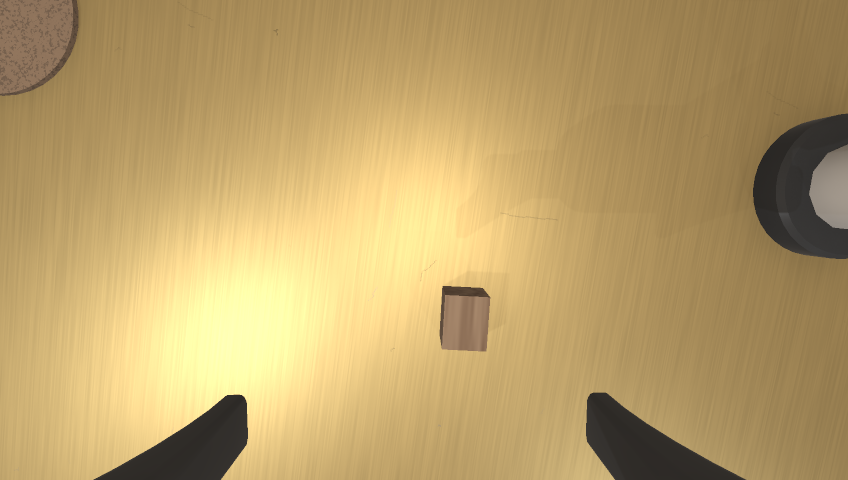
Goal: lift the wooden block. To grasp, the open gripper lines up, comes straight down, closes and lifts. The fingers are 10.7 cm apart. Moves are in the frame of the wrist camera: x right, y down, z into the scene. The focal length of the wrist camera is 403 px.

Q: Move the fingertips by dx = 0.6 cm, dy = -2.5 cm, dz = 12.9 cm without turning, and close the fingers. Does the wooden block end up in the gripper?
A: No
